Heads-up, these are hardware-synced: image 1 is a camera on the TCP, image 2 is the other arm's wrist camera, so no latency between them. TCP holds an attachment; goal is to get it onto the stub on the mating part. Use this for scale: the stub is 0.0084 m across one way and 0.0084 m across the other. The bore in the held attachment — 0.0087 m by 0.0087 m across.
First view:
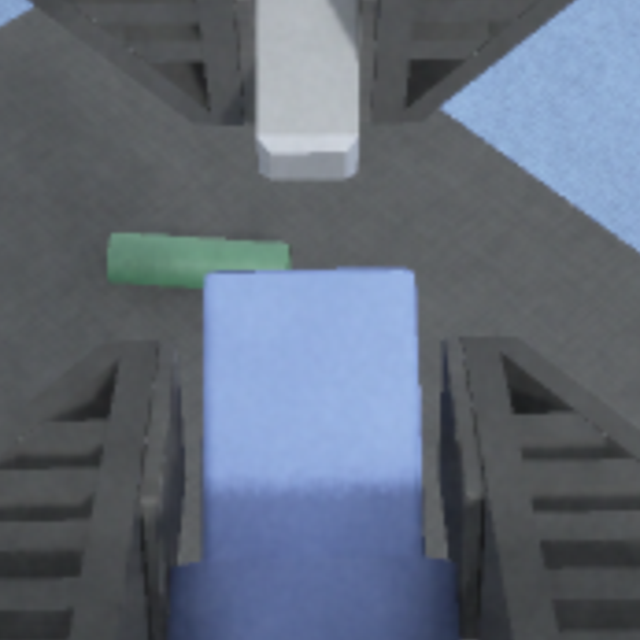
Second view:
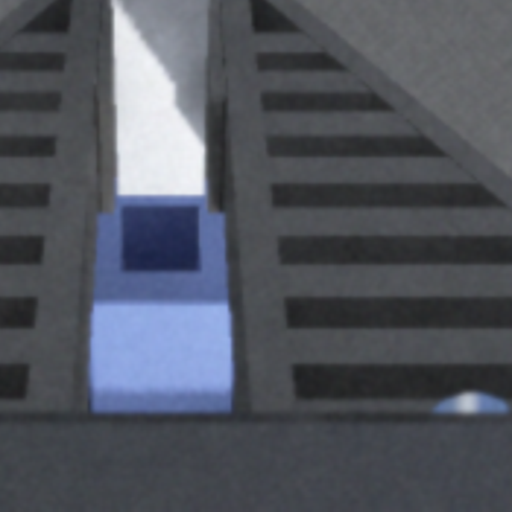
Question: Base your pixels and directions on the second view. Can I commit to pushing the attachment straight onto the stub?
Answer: Yes. It's lined up and straight, so push it straight on.
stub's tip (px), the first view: [308, 166]
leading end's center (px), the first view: [310, 298]
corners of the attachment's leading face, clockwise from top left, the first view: [203, 269], [415, 266], [404, 323], [216, 326]
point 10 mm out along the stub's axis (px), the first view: [309, 280]
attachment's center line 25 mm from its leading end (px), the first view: [314, 616]
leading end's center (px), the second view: [160, 237]
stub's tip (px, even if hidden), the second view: [160, 168]
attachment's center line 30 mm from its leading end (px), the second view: [160, 388]
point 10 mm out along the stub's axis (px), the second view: [160, 228]
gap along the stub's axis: 11.5 mm
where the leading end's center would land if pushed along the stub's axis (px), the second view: [160, 168]
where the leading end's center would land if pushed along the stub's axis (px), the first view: [308, 166]
